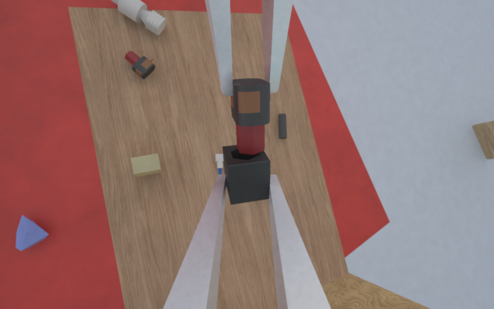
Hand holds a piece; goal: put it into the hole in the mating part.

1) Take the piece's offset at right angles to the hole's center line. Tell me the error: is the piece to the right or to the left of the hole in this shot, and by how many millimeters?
To the right, 4 millimeters

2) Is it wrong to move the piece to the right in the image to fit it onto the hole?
Yes

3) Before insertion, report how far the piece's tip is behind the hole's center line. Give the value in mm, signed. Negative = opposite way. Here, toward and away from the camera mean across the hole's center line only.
3

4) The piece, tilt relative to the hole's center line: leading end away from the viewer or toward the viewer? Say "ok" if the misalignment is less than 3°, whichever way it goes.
ok

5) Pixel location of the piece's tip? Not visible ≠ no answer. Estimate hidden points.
x=250, y=149

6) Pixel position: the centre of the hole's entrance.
x=244, y=152

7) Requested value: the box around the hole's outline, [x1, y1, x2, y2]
[231, 147, 258, 159]

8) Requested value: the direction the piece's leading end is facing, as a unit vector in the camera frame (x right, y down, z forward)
[0.03, 0.91, 0.42]

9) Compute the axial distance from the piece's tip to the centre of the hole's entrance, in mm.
1 mm

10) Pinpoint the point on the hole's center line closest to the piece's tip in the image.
x=244, y=151

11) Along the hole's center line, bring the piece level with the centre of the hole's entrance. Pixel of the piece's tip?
x=250, y=150

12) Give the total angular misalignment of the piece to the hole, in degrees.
1.5°
